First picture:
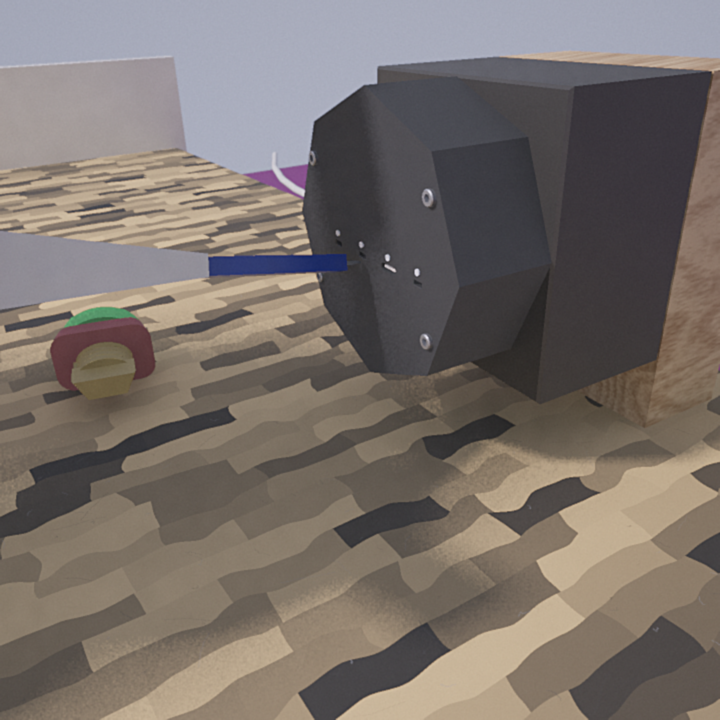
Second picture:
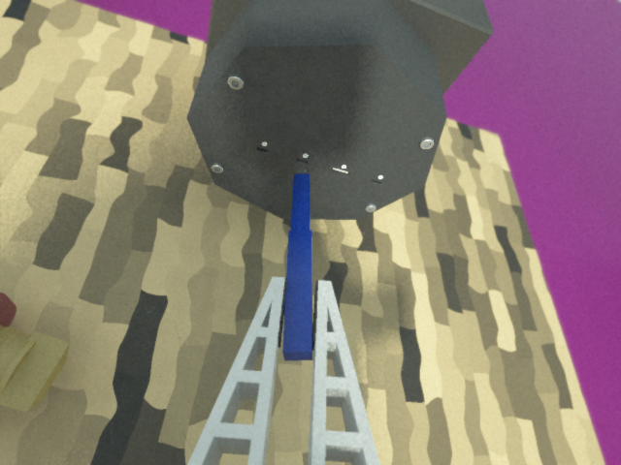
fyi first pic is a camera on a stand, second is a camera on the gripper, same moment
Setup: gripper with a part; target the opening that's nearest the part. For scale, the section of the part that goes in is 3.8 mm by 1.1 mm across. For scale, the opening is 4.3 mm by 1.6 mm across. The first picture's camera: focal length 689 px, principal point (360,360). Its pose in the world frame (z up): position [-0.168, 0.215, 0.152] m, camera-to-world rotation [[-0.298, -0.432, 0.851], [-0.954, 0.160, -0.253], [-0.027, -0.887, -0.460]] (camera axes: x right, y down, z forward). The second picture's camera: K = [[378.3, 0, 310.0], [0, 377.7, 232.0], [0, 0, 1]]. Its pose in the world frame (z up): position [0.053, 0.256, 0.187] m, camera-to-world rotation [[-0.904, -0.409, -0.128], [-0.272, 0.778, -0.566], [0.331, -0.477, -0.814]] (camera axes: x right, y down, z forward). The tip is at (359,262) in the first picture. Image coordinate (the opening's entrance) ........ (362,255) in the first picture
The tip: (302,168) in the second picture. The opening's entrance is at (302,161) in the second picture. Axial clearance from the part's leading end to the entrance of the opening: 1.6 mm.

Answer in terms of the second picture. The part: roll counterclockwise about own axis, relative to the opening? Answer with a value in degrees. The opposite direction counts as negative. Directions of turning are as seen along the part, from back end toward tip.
+22
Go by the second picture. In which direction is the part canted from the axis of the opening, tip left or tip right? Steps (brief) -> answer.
Tip at (302,168)
50 mm back along its center line: (299,269)
If it were straight, that would be at (292,281)
The difference has a component of 6.4 px right
At about 3.06 px/mm, that's 6.4 / 3.06 = 2.1 mm
Its back end leans asin(2.1 / 50) = 2° that way, so its tip points left
Answer: left
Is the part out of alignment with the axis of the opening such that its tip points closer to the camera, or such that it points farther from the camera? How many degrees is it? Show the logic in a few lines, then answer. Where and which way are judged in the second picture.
If it were straight, the part would be seen about 49° from end-on
It's seen about 40° from end-on
Its back end leans 49 - 40 = 9° closer to the camera, so its tip points farther from the camera
Answer: farther, 9°
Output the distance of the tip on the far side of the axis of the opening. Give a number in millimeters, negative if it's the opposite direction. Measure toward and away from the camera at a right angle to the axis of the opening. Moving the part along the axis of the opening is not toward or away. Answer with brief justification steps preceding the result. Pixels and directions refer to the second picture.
The second picture: tip at (302,168), opening at (302,161)
The first picture: tip at (359,262), opening at (362,255)
Let g be the gap along the axis, d the offset away from the second picture's camera, and s the offset to the right in the second picture
s ≈ 0.2 mm
In the second picture it looks 2.6 mm out along the axis: 0.74 g + 0.67 d = 2.6
In the first picture it looks 2.2 mm across the axis (down is positive): 0.99 d + 0.12 s = 2.2
Solving: g = 1.5 mm, d = 2.2 mm
Answer: +2.2
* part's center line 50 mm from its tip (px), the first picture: (219,267)
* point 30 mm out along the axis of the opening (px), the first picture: (282,272)
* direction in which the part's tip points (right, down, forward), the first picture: [0.85, -0.10, 0.51]
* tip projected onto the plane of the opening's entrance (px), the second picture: (302,165)
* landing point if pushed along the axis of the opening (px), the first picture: (363,261)
